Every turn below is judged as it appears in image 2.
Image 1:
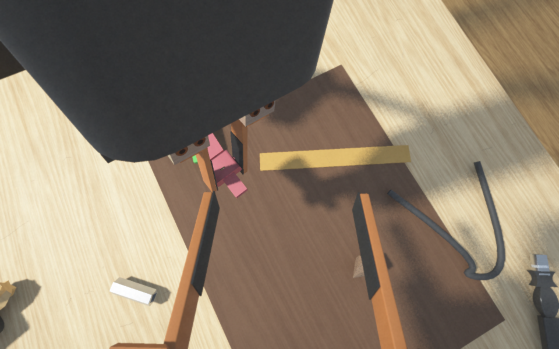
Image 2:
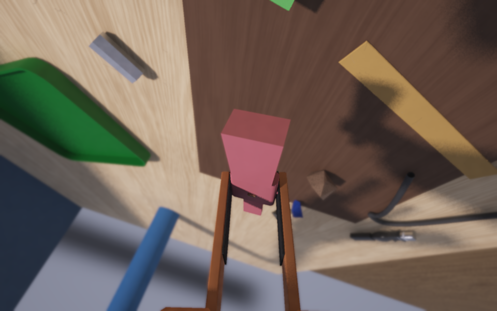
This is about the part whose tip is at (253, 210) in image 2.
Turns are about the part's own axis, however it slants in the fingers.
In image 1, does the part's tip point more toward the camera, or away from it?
Toward
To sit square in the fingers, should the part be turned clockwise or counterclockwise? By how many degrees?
Counterclockwise, 15°
